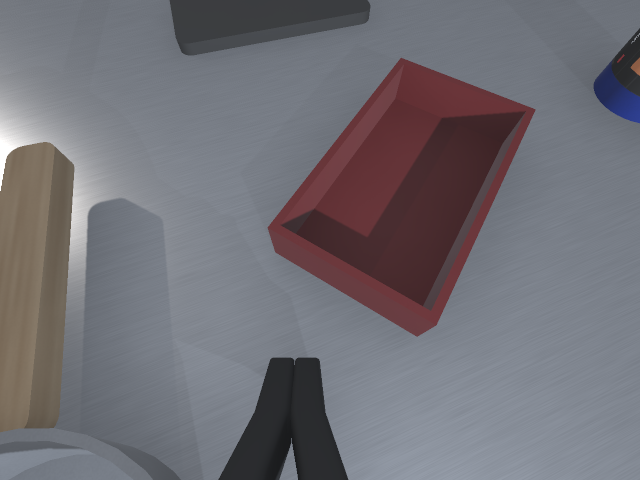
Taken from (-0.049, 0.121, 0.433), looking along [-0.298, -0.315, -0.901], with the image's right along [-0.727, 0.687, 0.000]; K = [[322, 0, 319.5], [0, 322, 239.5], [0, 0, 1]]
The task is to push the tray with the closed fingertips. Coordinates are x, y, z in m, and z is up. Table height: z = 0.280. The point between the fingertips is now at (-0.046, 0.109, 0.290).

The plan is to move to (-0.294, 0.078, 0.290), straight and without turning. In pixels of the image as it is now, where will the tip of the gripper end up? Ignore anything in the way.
(542, 63)

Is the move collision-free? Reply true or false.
false
